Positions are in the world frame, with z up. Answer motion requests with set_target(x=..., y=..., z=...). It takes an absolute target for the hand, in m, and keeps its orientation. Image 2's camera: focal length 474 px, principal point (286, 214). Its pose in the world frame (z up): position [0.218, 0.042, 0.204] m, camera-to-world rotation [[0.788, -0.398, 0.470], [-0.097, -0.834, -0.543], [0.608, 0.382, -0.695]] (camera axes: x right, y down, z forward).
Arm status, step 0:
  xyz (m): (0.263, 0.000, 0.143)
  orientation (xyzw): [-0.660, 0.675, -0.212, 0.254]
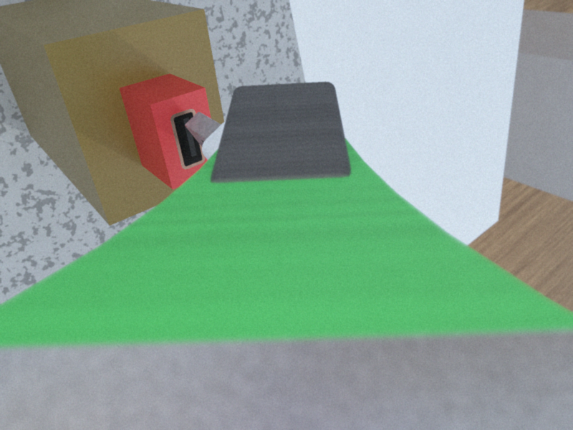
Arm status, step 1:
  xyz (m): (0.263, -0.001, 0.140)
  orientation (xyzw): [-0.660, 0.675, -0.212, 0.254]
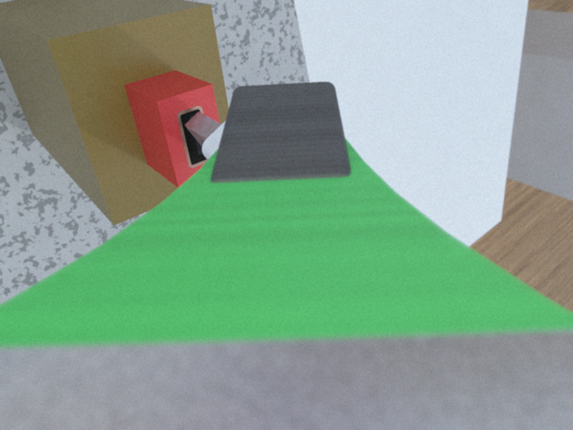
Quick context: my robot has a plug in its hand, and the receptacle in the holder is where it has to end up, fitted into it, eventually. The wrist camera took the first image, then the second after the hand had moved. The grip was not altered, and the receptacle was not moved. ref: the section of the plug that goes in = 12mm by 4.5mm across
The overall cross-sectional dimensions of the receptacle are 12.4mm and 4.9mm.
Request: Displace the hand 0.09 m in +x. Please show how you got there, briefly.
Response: Now at (0.263, -0.001, 0.140)
Move by (0.090, 0.000, 0.000)
x: 0.263 + 0.090 = 0.353
y: -0.001 + 0.000 = -0.001
z: 0.140 + 0.000 = 0.140
Answer: set_target(x=0.353, y=-0.001, z=0.140)

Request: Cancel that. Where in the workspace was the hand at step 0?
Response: (0.263, 0.000, 0.143)

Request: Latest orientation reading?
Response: [-0.660, 0.675, -0.212, 0.254]
